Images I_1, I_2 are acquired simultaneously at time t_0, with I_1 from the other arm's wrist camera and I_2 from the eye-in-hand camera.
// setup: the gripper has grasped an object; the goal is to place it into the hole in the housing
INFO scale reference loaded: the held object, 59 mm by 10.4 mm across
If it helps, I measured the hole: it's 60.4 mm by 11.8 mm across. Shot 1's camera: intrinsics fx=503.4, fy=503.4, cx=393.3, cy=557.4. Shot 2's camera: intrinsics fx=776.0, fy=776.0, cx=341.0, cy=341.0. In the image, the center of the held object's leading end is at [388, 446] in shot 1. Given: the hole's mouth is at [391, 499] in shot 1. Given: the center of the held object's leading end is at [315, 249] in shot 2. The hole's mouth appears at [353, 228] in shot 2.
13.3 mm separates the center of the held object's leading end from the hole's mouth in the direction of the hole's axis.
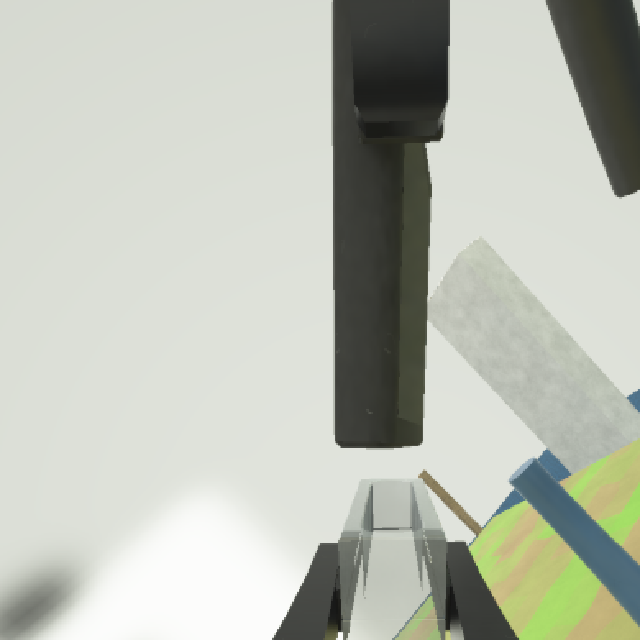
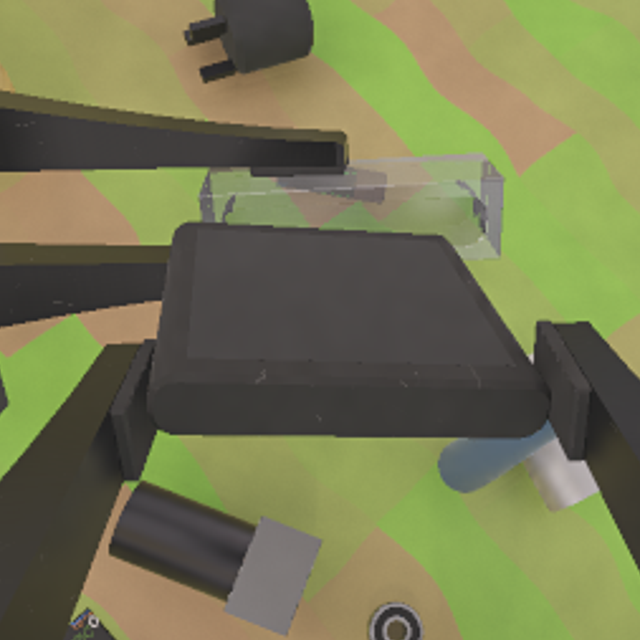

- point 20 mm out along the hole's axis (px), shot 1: [390, 412]
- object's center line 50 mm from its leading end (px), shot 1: [393, 179]
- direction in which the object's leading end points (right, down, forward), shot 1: [-0.02, 0.97, 0.23]
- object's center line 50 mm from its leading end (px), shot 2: [348, 373]
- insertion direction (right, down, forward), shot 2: [-0.05, -0.46, 0.89]
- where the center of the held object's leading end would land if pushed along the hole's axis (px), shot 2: [314, 229]
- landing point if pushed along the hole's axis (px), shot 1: [389, 507]

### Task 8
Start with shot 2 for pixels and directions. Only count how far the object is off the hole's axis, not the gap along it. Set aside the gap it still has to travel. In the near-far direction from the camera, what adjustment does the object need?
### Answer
Move it farther from the camera.

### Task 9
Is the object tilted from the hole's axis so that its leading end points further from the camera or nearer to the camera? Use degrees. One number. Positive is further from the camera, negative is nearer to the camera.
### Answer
-2

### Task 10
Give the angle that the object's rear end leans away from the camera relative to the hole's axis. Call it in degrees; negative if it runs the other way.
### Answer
2

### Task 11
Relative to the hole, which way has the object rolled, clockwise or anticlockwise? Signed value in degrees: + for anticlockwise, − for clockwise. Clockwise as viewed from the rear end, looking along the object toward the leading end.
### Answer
-9

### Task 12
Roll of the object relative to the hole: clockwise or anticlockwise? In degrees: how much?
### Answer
clockwise, 9 degrees

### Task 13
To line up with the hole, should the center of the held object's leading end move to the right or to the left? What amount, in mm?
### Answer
right, 8.8 mm

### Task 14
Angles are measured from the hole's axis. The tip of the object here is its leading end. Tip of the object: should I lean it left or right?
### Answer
Right.

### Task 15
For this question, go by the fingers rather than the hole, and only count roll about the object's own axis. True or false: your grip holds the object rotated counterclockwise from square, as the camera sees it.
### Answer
False

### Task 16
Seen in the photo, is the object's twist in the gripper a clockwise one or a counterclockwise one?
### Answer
It's a clockwise twist.
